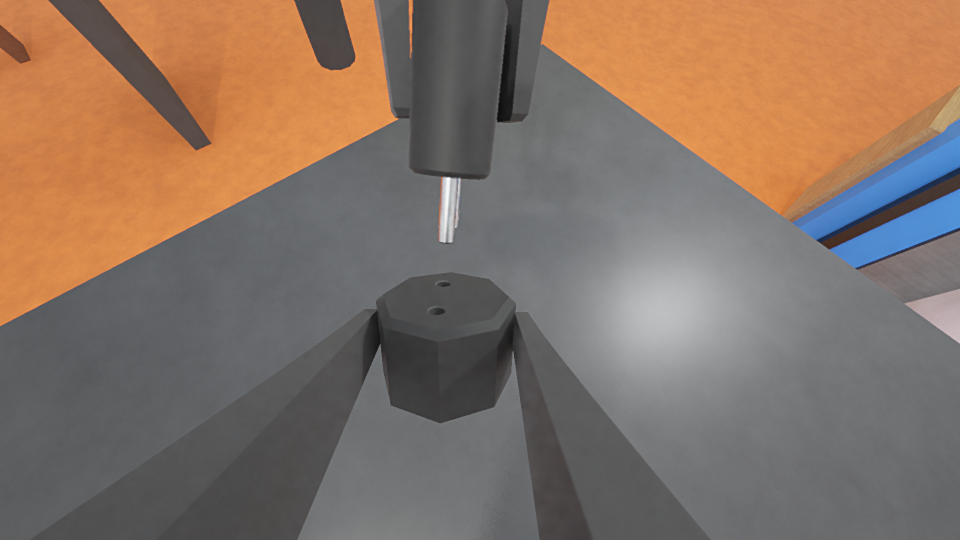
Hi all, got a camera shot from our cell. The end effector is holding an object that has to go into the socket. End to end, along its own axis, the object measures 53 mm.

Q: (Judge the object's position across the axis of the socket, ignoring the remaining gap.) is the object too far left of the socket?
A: no
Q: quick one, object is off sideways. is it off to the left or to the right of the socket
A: to the right
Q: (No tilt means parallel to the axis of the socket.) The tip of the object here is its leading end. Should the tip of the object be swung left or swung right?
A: It should be swung right.
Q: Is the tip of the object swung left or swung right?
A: It's swung left.
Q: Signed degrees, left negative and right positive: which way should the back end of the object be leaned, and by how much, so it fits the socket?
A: -4°
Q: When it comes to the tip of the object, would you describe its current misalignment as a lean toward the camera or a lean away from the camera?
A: Toward
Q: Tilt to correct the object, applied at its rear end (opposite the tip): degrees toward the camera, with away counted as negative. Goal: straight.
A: 2°
